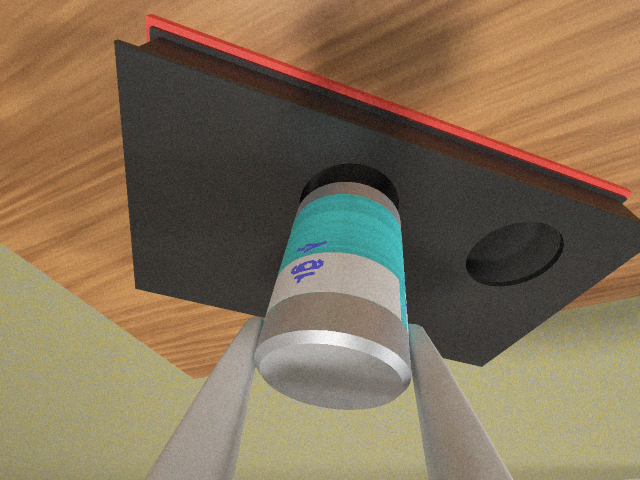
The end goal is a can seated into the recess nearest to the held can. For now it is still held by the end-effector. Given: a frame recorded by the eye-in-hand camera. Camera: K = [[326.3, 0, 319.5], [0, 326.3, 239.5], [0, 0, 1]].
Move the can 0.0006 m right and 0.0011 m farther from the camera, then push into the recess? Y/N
No. Tilt the can's back end 5 degrees right, pivoting on its leading end. Then make that move, and push it straight in.
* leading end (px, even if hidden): (347, 222)
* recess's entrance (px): (348, 208)
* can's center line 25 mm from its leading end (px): (342, 271)
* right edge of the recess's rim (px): (398, 206)
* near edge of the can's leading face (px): (346, 183)
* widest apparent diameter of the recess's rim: 99 px
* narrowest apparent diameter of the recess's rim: 81 px
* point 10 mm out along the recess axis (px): (349, 223)
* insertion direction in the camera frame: [0.05, -0.66, 0.75]
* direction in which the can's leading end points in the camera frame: [0.13, -0.68, 0.72]
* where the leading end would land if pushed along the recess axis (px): (347, 205)
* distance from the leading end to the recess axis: 0.0012 m
